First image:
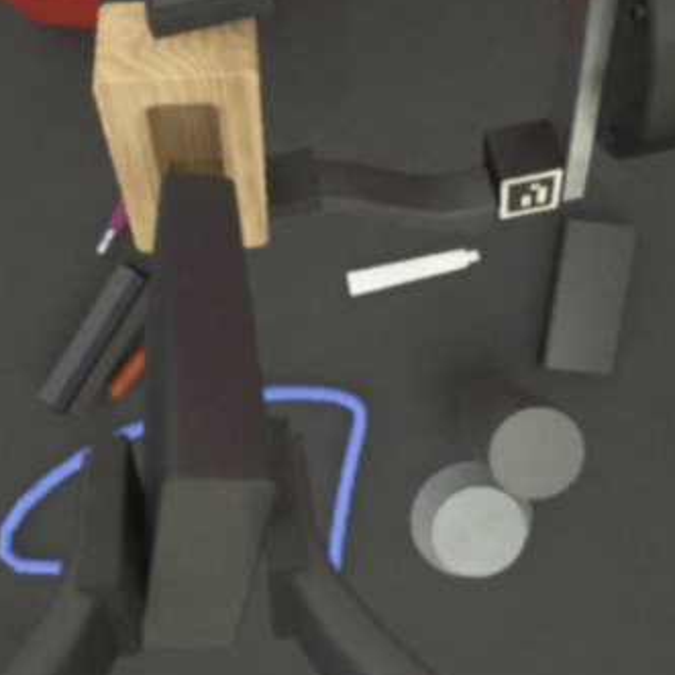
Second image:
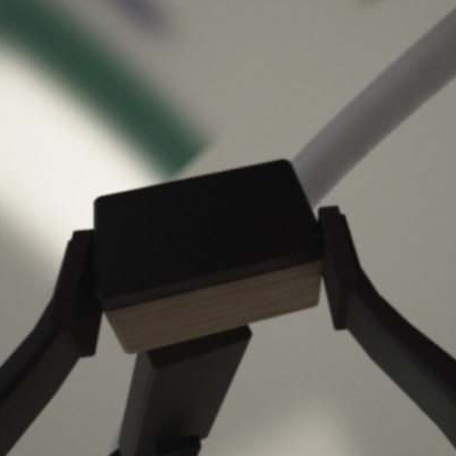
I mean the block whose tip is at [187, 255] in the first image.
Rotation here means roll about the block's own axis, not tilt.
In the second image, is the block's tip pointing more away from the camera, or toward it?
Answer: toward
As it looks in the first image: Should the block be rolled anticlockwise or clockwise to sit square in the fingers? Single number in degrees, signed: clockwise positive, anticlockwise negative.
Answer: -14
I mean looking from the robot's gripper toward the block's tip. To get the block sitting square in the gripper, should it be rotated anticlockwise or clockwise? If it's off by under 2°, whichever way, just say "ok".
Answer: anticlockwise
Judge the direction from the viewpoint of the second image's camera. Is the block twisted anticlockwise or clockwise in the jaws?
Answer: anticlockwise
